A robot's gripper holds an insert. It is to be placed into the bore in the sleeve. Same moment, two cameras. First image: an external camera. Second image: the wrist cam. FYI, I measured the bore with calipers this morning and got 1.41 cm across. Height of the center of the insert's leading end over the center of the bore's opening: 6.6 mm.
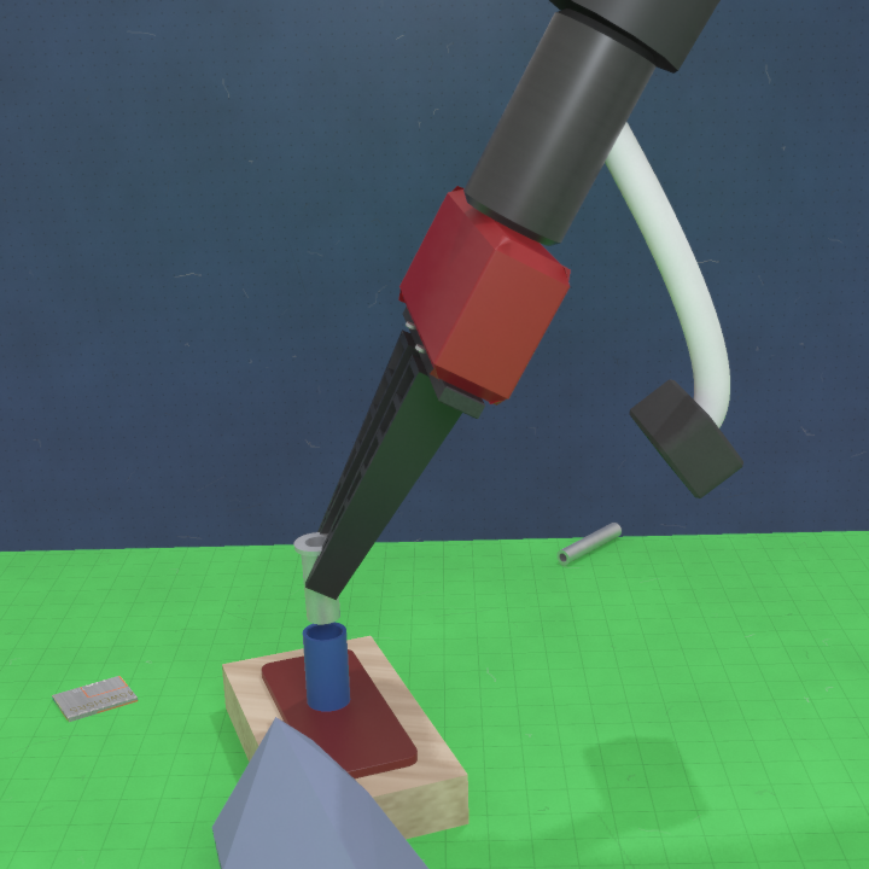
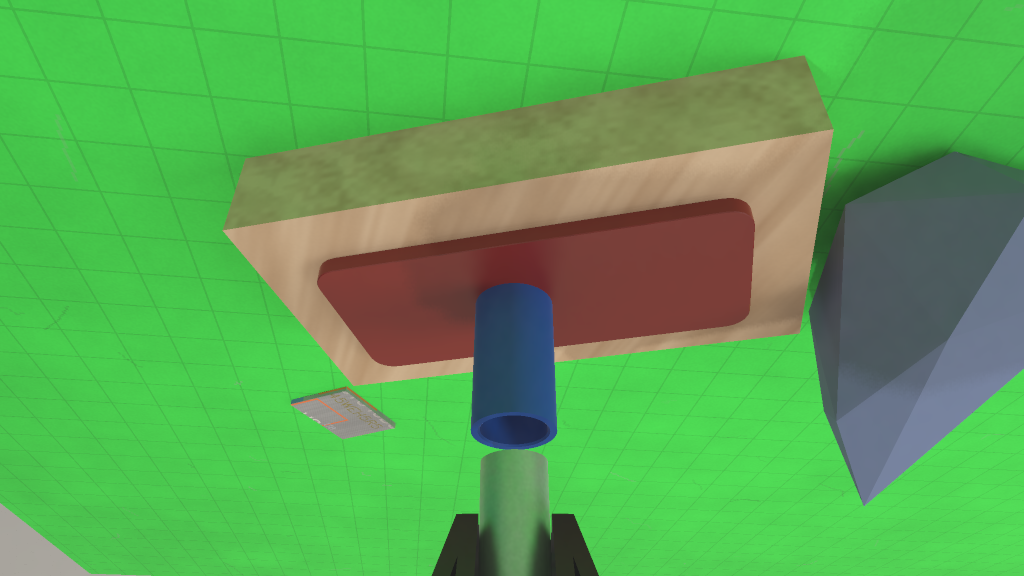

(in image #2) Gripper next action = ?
It's lined up and straight, so guide it straight in.
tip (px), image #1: [323, 616]
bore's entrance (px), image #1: [324, 631]
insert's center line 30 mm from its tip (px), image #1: [317, 548]
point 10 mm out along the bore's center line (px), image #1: [323, 609]
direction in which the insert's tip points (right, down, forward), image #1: [0.05, 0.94, 0.35]
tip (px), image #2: [514, 462]
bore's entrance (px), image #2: [513, 431]
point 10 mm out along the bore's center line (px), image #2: [513, 478]
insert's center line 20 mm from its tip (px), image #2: [515, 566]
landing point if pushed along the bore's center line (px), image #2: [514, 431]
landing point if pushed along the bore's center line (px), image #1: [324, 631]
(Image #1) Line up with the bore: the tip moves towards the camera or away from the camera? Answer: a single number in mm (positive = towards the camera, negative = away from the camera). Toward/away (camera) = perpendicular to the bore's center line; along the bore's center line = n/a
0.0
